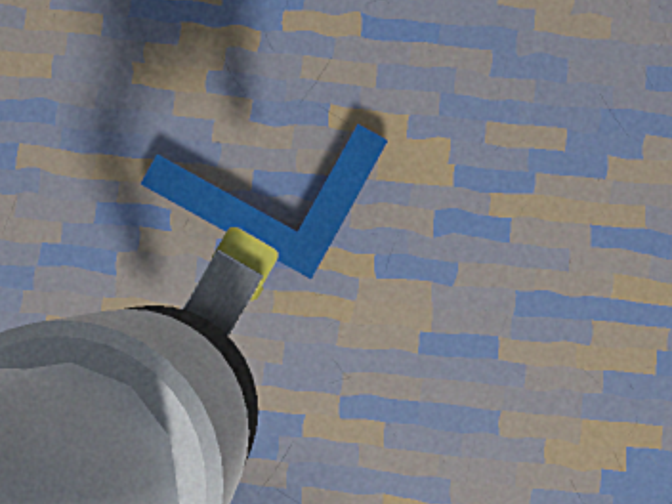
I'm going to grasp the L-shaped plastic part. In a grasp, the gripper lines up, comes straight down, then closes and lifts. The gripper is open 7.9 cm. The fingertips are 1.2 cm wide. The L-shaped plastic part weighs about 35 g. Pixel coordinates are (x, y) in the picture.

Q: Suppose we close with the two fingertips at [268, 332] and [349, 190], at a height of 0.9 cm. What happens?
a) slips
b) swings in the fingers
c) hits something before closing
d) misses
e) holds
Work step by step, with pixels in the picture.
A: Way in: a finger hits the L-shaped plastic part at [339, 182].
Answer: c
